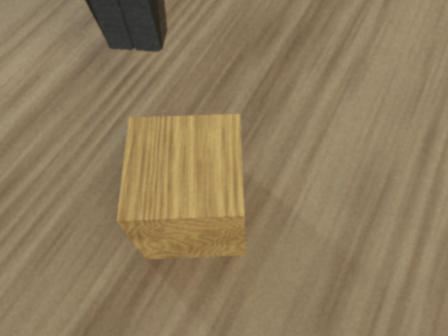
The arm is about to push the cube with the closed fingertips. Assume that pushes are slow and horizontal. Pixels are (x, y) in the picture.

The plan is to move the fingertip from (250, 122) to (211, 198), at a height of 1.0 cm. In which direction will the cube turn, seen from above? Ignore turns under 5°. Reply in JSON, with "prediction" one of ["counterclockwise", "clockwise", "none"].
{"prediction": "clockwise"}
